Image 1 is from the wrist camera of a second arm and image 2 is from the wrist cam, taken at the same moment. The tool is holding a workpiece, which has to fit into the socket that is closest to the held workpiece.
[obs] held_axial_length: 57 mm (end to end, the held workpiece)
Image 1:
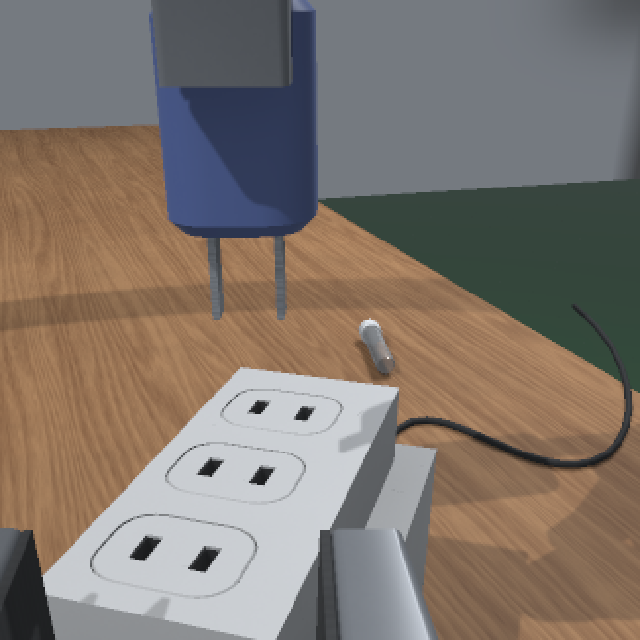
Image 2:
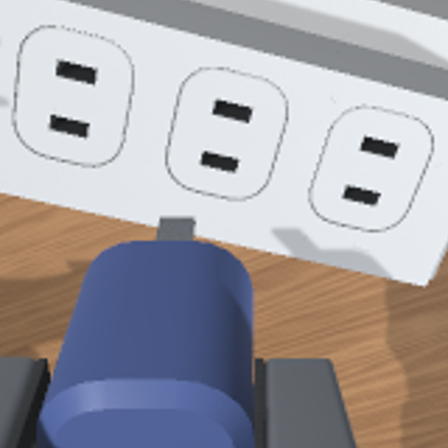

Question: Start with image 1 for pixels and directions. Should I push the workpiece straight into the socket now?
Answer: No. Twist the workpiece 14 deg clockwise, as seen from its rear end. Shift the workpiece 3.8 mm left and 7.8 mm to the far side. Then guide it straight in.
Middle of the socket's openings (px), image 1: (236, 471)
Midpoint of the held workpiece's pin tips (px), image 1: (250, 315)
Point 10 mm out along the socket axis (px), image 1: (235, 432)
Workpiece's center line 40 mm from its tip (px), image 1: (239, 101)
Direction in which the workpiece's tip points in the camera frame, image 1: [0.02, 0.89, 0.46]
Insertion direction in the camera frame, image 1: [-0.01, 0.88, 0.47]
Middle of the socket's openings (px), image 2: (225, 137)
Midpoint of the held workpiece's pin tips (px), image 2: (179, 249)
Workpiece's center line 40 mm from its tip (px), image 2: (158, 391)
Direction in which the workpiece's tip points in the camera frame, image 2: [-0.02, -0.54, 0.84]
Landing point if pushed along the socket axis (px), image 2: (194, 155)
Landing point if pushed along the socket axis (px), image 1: (253, 487)

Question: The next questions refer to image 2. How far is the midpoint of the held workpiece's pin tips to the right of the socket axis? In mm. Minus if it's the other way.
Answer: -6.6

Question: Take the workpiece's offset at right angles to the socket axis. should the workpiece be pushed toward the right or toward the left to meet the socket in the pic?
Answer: toward the right
